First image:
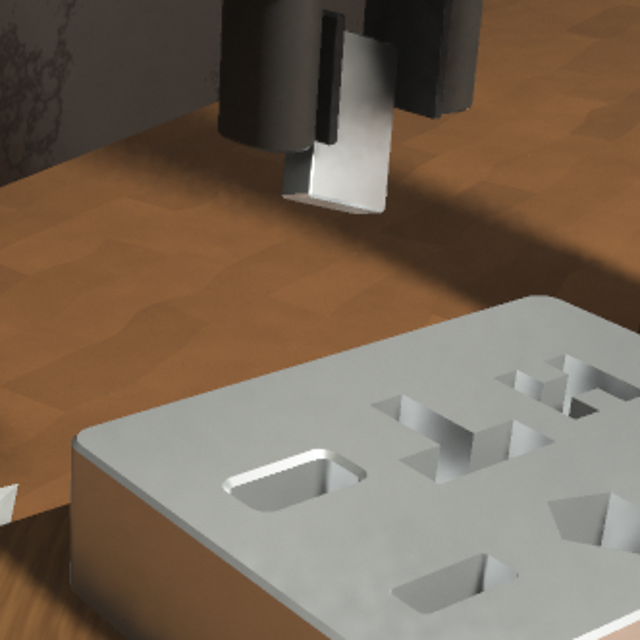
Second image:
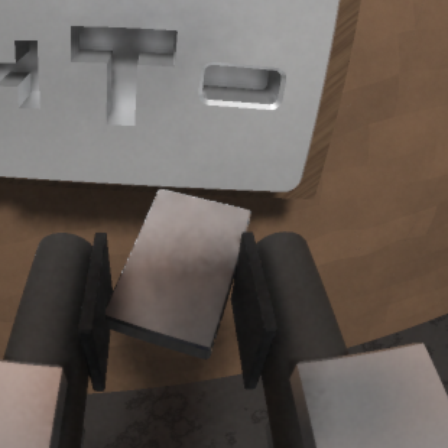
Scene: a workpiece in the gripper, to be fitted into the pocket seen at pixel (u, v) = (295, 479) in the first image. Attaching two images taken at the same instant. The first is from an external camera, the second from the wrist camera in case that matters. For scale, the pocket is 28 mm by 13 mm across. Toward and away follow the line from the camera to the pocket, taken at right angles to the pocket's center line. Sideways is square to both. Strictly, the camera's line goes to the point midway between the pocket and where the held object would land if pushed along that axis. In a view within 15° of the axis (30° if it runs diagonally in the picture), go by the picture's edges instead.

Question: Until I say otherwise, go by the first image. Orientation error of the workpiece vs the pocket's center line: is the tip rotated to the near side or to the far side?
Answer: near side
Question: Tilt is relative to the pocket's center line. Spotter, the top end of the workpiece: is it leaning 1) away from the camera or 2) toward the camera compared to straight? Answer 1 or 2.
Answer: 1
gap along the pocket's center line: 53.4 mm
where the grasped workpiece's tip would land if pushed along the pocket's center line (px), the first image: (313, 431)
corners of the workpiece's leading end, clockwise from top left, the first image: (284, 198), (309, 196), (381, 212), (356, 214)
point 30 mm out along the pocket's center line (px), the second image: (262, 120)
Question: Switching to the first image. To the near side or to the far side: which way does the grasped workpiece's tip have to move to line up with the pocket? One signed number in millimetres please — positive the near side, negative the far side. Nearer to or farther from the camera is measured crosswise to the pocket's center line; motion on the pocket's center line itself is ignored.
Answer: 22.5
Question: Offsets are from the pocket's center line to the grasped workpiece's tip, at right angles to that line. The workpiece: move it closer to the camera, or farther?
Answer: Closer
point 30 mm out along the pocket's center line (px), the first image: (306, 351)
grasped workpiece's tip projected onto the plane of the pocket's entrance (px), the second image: (190, 120)
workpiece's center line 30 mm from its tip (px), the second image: (164, 317)
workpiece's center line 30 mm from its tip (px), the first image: (346, 62)
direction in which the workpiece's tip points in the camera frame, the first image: [-0.09, 1.00, 0.00]
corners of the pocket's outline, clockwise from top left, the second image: (205, 65), (283, 72), (277, 106), (201, 100)
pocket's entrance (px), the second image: (243, 86)
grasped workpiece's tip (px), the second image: (204, 207)
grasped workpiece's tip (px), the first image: (333, 205)
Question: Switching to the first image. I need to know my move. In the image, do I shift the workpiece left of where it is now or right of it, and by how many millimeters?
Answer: Left of it, 3.0 mm
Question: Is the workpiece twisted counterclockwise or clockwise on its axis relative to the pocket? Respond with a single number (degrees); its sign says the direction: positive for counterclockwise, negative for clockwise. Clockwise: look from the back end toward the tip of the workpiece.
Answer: 4
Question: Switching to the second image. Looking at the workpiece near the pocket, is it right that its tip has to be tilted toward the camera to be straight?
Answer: No
